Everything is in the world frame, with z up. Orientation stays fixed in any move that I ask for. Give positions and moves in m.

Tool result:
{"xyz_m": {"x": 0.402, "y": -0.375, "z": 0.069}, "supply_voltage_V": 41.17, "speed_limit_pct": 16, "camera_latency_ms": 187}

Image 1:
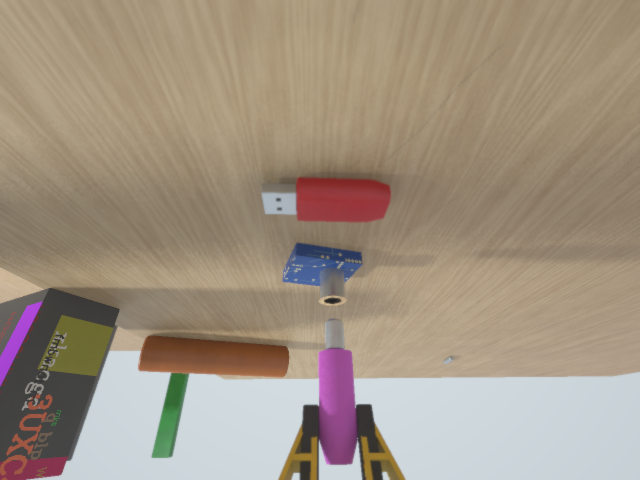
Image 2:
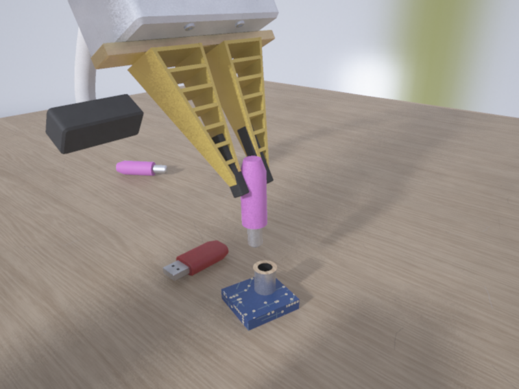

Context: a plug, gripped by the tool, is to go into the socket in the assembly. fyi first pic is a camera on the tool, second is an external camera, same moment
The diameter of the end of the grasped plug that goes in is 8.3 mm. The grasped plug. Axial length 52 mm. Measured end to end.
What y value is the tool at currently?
-0.375 m
